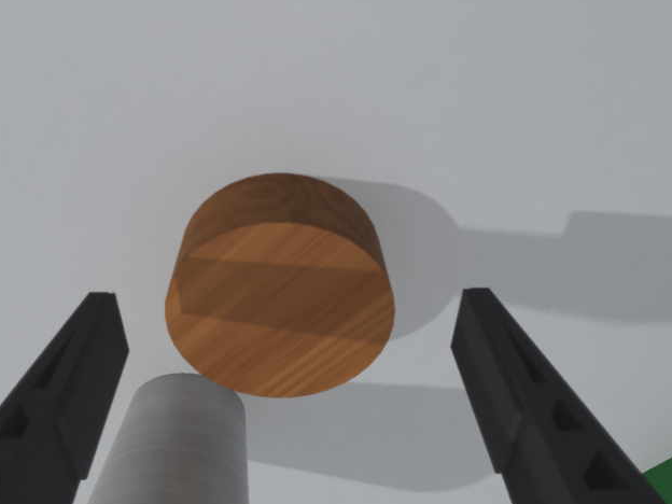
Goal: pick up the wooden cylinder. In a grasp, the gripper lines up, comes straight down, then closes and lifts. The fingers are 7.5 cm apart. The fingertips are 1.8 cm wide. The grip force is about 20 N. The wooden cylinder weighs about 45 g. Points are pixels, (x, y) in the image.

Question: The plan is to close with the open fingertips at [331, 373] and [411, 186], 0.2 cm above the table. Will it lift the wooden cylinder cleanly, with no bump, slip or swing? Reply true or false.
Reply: false
